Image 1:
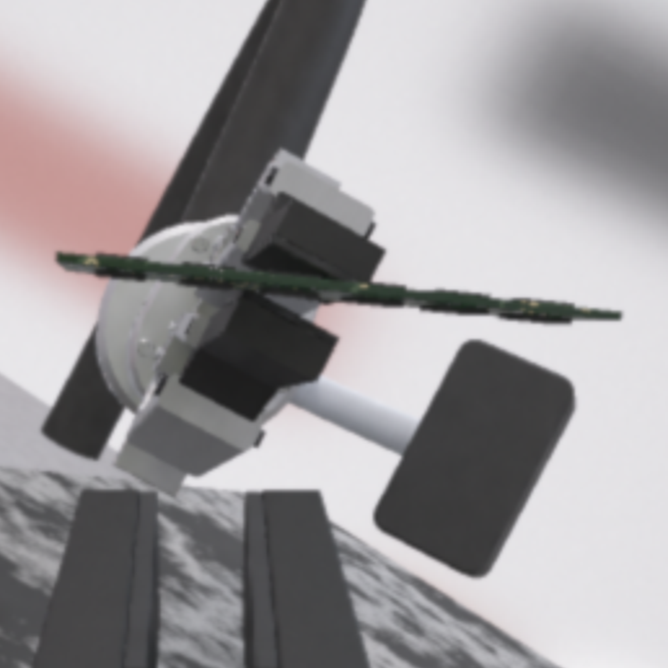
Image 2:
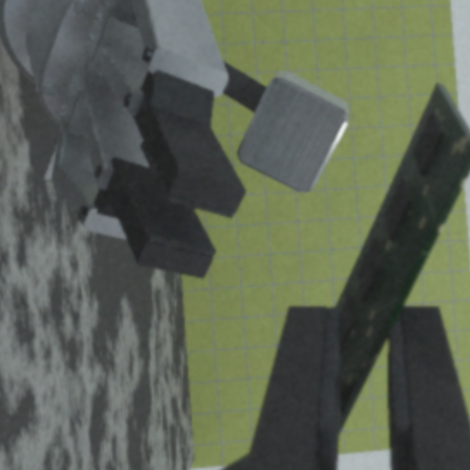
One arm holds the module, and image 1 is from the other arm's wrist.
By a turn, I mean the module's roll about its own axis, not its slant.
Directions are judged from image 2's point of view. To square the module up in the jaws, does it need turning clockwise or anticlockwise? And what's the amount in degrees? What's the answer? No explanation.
22° anticlockwise
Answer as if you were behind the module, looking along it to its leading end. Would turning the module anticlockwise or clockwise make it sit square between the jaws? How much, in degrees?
22° anticlockwise
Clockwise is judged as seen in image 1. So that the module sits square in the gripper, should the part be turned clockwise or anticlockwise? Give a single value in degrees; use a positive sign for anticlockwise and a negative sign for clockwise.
-22
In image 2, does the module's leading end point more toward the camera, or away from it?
Away
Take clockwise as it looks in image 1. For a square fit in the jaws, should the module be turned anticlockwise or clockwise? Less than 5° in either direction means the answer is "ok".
Clockwise
